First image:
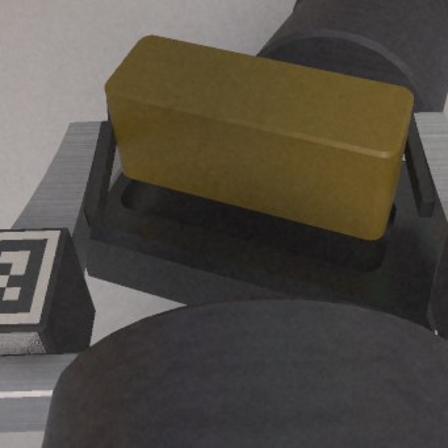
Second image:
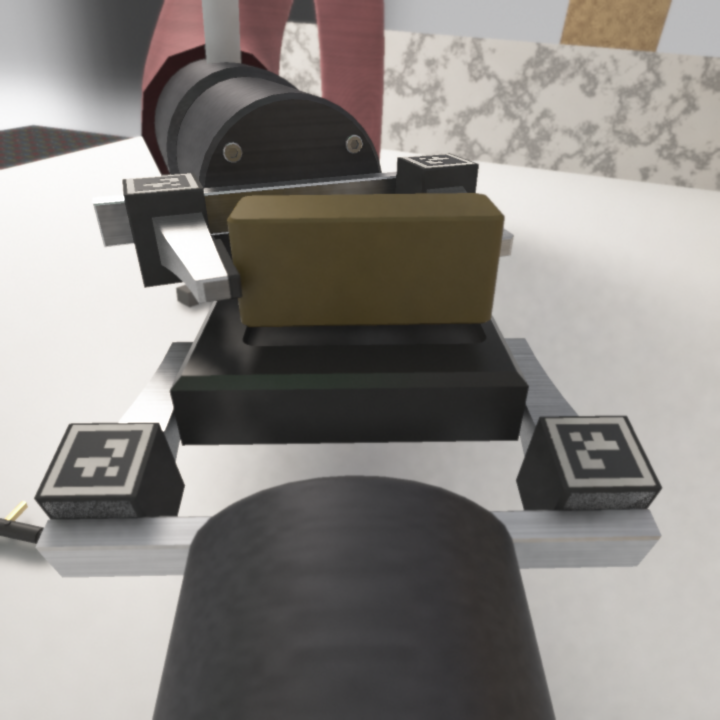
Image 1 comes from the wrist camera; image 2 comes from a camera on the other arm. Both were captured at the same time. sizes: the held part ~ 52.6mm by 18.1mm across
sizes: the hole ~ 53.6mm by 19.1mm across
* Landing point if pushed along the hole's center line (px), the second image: (365, 328)
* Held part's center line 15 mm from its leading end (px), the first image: (258, 120)
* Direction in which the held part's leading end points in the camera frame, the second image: [0.01, 0.85, 0.52]

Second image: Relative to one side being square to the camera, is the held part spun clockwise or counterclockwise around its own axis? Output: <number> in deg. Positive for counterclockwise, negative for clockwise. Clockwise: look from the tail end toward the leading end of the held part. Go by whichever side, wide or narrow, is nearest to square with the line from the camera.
2
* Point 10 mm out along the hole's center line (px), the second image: (364, 283)
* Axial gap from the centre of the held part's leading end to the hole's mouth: 5.3 mm
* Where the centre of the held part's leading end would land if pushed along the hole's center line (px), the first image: (259, 193)
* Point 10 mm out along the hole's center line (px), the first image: (256, 168)

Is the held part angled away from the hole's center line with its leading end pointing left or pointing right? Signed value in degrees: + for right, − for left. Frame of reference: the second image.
0
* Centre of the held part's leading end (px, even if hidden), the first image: (259, 176)
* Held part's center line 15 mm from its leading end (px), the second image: (365, 241)
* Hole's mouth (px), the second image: (364, 324)
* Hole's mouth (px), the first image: (257, 202)

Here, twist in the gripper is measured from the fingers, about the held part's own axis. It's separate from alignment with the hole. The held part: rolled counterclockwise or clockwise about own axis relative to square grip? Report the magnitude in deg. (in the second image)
20° clockwise
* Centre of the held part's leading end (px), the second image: (365, 307)

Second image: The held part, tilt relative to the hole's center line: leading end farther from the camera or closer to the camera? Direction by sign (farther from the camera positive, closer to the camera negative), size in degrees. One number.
0
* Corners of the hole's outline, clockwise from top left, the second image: (253, 307), (471, 304), (489, 343), (239, 346)
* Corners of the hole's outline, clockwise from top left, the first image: (155, 141), (399, 200), (379, 276), (114, 205)

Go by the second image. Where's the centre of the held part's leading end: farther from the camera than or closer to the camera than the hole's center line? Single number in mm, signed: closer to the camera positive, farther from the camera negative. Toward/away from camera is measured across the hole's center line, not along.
2.3

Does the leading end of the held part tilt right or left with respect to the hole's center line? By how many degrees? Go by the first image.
0°
